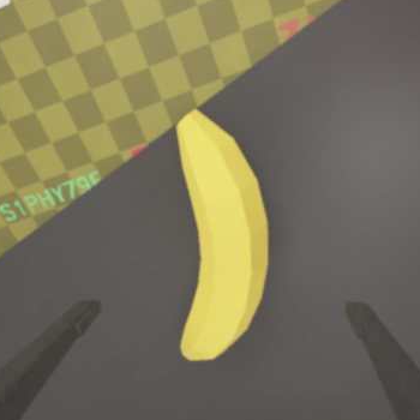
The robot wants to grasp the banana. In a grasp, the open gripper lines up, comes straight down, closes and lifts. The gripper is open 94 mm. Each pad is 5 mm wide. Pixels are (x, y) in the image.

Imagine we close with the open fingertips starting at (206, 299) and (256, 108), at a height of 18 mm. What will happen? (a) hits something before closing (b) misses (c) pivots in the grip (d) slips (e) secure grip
a
